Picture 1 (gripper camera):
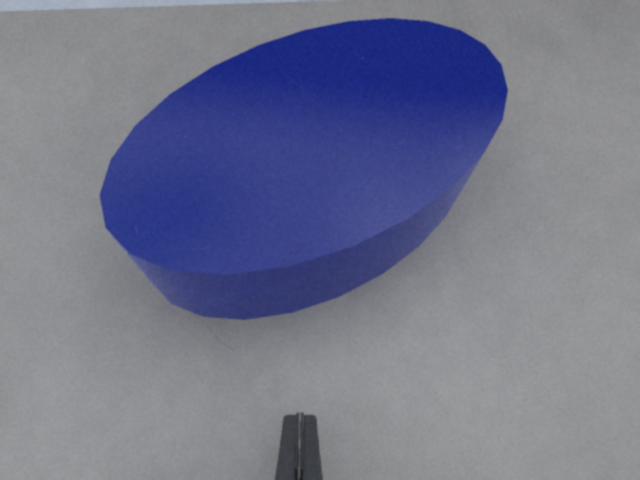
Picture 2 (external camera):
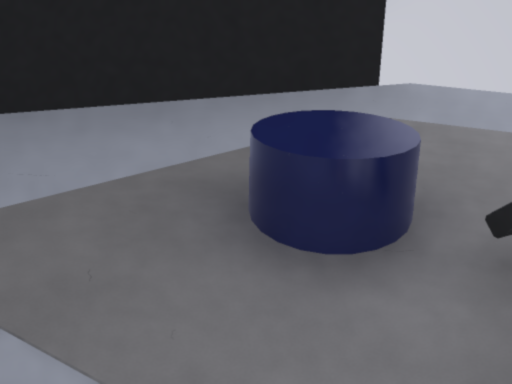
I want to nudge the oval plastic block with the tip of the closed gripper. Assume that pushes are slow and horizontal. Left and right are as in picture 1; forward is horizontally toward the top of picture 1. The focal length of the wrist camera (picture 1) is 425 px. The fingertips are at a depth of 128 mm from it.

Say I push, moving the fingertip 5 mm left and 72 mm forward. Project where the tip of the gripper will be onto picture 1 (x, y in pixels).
[290, 216]

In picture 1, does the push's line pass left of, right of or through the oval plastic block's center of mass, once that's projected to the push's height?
Left of it

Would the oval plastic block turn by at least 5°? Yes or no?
Yes

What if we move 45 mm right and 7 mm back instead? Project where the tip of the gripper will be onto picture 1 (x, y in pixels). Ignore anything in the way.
[450, 452]

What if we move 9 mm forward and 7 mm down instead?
[300, 396]
